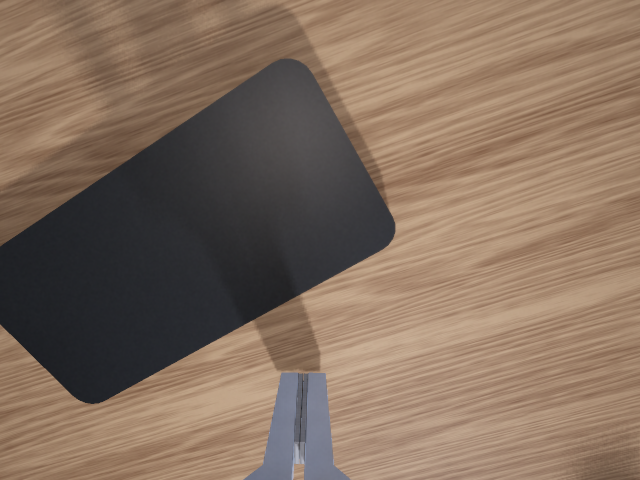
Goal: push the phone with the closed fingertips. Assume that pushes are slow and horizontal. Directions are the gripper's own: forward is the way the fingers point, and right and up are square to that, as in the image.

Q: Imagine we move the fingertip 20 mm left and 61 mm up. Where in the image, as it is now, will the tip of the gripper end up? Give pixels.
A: [250, 251]

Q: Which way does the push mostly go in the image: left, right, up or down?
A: up

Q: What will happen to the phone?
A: It slides, and turns counterclockwise by about 20° (seen from above).
